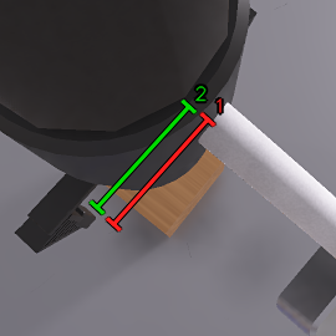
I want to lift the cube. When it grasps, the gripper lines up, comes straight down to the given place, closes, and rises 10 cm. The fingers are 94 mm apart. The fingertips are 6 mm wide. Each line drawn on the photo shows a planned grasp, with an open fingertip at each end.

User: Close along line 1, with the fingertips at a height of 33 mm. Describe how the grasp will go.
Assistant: It's held firmly, and lifts cleanly.
